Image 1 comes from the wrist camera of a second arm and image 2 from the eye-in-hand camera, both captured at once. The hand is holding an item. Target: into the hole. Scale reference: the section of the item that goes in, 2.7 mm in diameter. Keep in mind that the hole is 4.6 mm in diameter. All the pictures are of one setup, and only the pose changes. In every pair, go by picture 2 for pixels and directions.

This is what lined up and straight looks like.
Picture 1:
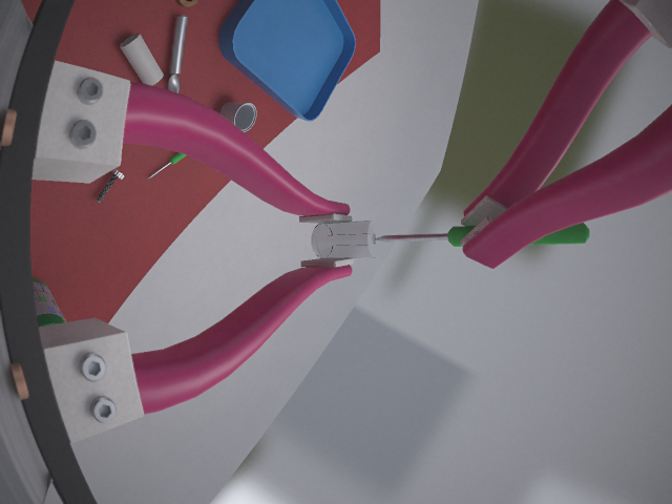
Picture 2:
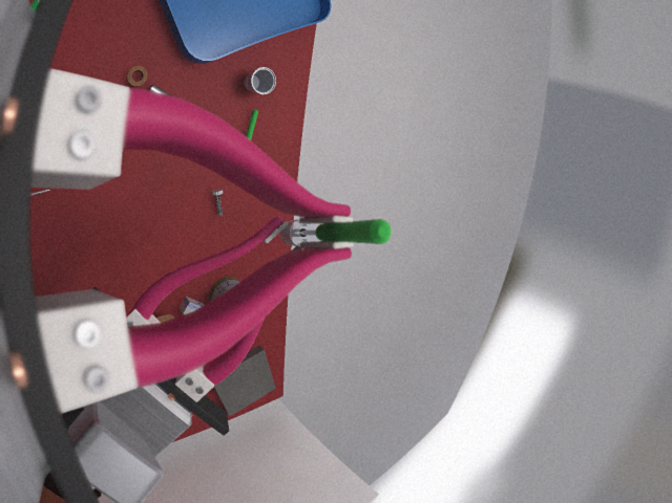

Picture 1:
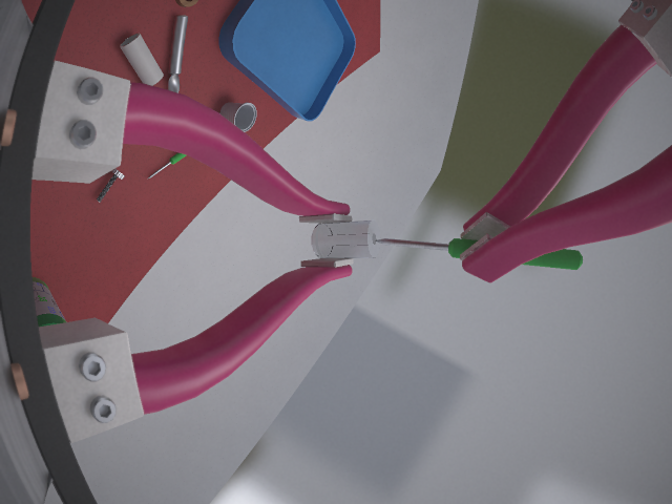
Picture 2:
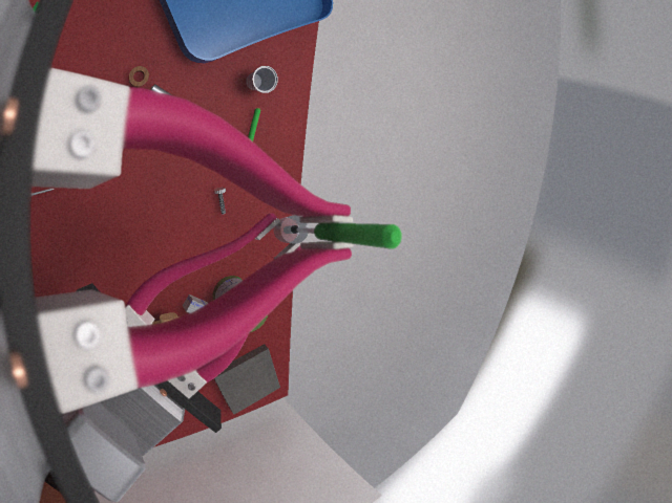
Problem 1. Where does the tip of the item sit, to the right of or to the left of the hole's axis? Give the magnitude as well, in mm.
Right, 1.0 mm
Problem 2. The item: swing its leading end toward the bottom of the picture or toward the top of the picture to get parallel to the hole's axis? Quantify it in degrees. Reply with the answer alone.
Down, 2°
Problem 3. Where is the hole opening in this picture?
(294, 229)
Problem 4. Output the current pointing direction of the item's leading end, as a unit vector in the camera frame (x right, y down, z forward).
[-0.46, -0.08, 0.88]

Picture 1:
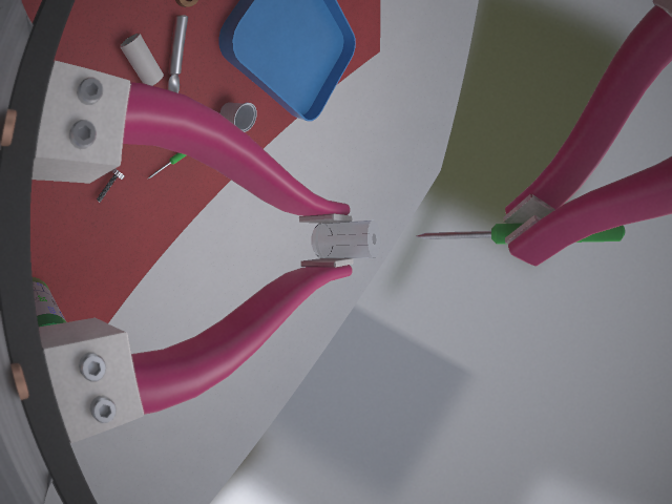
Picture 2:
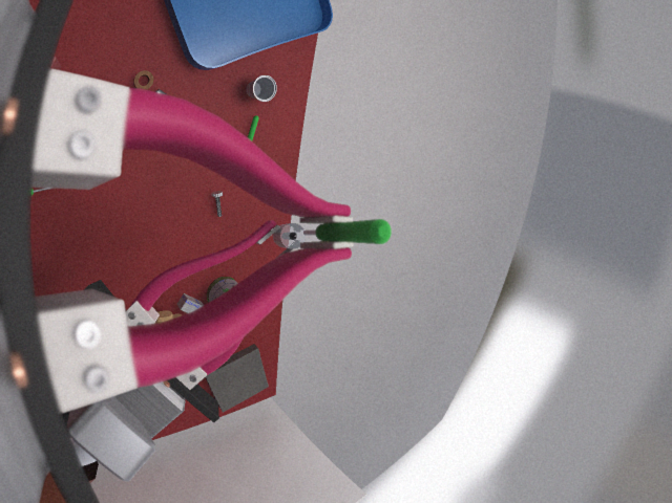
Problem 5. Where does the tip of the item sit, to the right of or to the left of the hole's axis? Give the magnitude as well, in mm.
Right, 1.5 mm
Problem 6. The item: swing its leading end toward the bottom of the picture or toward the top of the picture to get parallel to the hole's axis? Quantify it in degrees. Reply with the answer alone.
0°
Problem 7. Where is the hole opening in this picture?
(293, 236)
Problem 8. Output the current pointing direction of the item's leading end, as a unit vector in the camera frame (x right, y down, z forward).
[-0.38, -0.04, 0.93]

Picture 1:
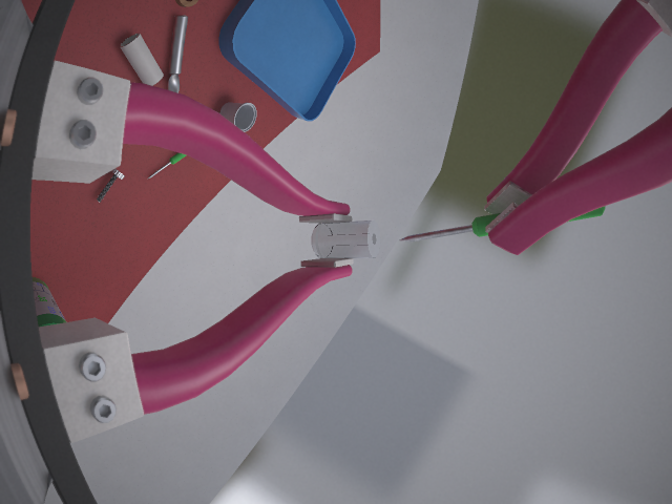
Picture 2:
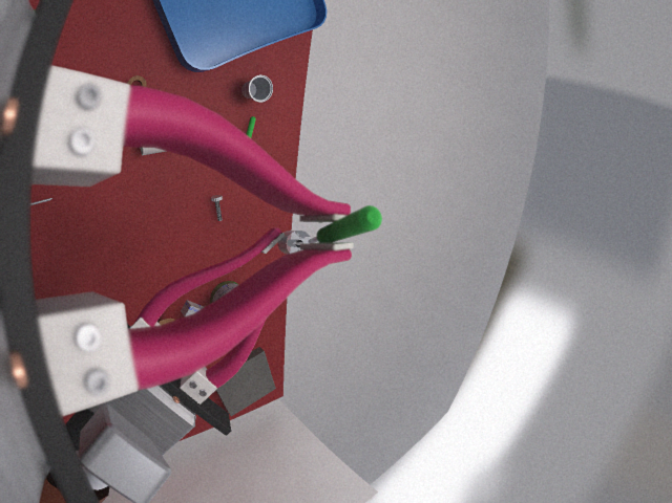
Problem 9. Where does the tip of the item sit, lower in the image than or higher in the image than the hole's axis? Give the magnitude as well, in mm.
Higher, 1.4 mm
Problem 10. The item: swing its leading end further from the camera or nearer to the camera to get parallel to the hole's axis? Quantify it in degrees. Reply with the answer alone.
Nearer, 5°
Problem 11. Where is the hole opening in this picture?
(299, 243)
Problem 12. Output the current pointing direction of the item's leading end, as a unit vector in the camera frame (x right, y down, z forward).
[-0.30, 0.07, 0.95]
